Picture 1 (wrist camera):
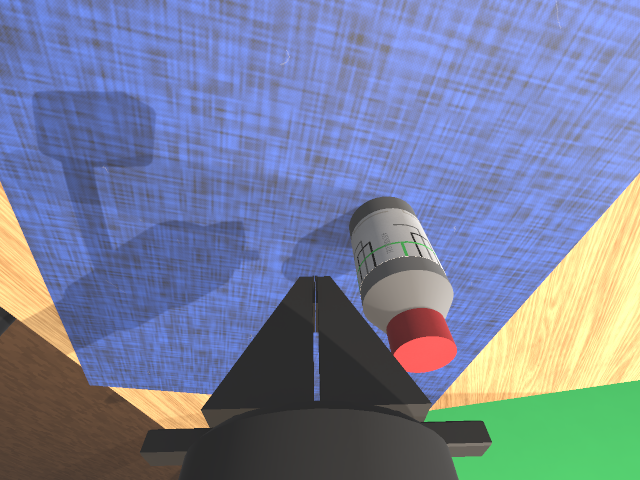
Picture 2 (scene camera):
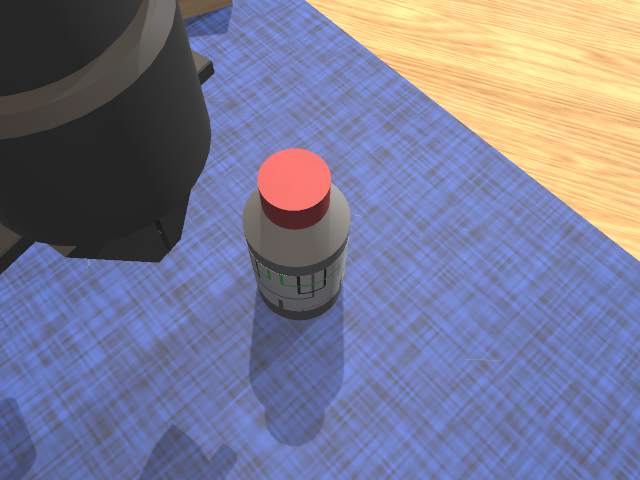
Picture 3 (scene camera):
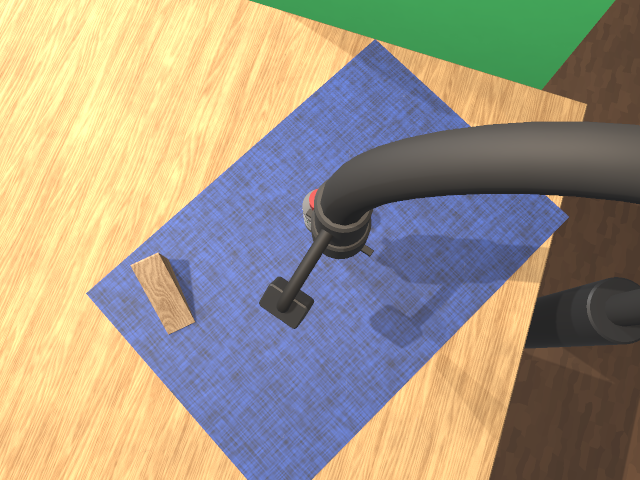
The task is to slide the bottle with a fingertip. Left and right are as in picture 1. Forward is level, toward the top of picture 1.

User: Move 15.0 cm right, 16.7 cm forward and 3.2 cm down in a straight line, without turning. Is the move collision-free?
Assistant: Yes.
